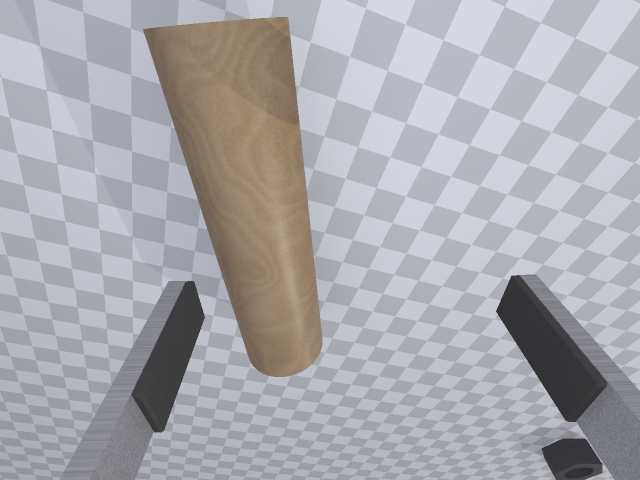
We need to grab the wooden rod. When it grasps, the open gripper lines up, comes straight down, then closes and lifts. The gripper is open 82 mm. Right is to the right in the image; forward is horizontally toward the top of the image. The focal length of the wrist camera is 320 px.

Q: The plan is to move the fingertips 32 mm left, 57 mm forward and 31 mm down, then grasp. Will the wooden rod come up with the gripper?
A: Yes.
